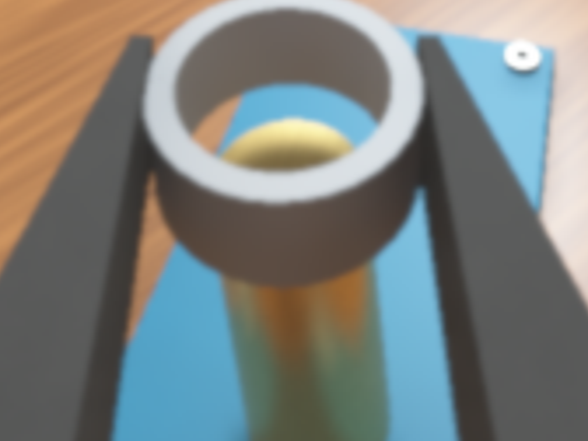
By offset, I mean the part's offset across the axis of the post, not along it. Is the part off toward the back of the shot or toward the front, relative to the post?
Toward the front
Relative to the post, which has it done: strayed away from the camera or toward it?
toward
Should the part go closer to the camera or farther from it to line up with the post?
Farther
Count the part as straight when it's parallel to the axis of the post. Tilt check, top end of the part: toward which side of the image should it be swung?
Left
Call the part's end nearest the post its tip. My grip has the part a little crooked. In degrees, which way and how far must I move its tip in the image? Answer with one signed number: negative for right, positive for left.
-3.8°
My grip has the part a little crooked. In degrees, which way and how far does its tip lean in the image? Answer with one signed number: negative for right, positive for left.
3.8°
